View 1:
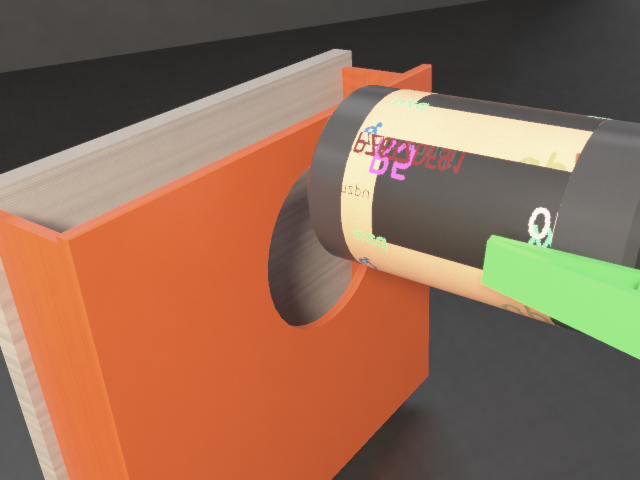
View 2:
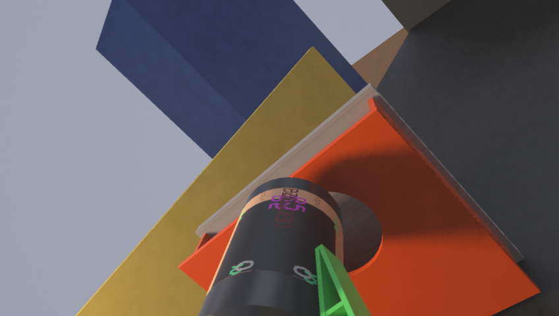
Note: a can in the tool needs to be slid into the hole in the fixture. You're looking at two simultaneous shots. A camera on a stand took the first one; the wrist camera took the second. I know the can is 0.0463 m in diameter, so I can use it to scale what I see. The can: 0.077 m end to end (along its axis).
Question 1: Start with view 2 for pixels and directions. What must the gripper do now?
Shift the can 18.5 mm right and 16.1 mm farther from the camera. Then slide it straight in.
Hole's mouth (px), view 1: (328, 241)
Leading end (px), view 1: (356, 172)
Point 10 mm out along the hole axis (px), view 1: (356, 250)
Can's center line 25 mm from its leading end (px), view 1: (439, 191)
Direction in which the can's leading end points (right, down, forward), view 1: [-0.80, -0.24, 0.55]
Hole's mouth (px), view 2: (328, 237)
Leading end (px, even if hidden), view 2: (292, 219)
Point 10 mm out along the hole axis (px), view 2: (328, 250)
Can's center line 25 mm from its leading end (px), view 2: (285, 253)
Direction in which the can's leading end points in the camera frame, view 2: [0.14, -0.41, 0.90]
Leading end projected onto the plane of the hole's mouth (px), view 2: (295, 206)
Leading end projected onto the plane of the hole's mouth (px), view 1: (321, 164)
